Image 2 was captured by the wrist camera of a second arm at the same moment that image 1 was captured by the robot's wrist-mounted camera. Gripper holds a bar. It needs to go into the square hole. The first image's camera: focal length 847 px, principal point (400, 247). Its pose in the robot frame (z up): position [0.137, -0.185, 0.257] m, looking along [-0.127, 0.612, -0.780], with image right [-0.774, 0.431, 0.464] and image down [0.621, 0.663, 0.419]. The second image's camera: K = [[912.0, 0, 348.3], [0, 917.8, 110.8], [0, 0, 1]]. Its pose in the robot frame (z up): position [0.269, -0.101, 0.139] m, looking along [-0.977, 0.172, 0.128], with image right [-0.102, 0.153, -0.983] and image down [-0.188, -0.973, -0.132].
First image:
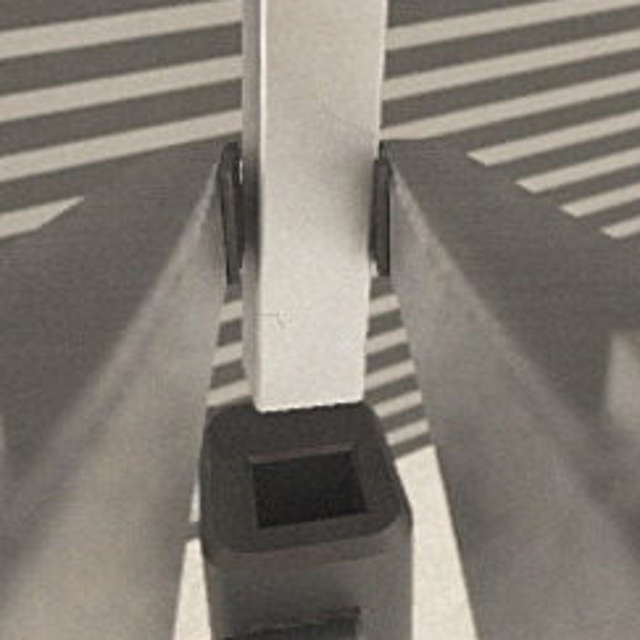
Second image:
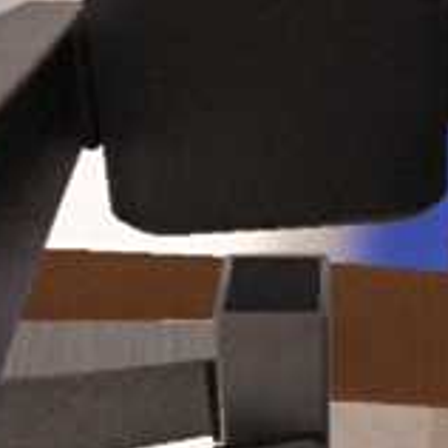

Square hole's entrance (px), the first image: (307, 482)
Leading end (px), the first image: (300, 378)
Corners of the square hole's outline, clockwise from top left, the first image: (251, 459), (350, 445), (368, 508), (258, 525)
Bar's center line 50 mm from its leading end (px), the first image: (311, 24)
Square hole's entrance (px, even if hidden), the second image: (238, 181)
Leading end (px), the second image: (274, 283)
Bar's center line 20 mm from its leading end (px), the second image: (277, 397)
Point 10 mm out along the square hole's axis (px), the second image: (243, 249)
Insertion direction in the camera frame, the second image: [-0.02, -0.93, -0.36]
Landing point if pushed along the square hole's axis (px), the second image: (267, 179)
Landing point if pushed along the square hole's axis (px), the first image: (305, 467)

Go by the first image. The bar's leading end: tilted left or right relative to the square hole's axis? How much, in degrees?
Left, 4 degrees

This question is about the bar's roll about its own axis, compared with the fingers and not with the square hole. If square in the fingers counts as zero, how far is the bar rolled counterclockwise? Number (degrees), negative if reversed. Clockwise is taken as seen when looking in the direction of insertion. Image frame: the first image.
11

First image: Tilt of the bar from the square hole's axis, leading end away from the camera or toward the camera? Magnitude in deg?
Away, 1 degree

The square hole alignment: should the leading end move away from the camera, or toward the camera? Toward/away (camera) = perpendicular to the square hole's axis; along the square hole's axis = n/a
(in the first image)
Toward

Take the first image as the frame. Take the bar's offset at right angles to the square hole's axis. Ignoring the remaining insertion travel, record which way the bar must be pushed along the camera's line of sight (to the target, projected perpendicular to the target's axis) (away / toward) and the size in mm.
Toward, 3.8 mm

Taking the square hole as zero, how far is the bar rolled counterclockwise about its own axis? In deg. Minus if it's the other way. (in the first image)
5

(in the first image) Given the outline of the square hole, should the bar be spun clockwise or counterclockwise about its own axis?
Clockwise

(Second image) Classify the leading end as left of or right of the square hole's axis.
Right
